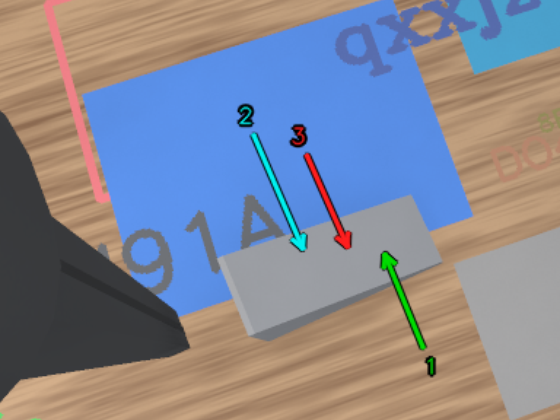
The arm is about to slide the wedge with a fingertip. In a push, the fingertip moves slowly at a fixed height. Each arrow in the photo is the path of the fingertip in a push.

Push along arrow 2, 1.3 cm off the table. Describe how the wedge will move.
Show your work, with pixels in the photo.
The push goes from [253, 135] to [302, 248].
In the photo, it goes mostly down.
The center of mass is at [314, 273].
The push's line passes through the center of mass.
Pushing down, through the center of mass, slides it with almost no turn.
Answer: It slides along with almost no turn.
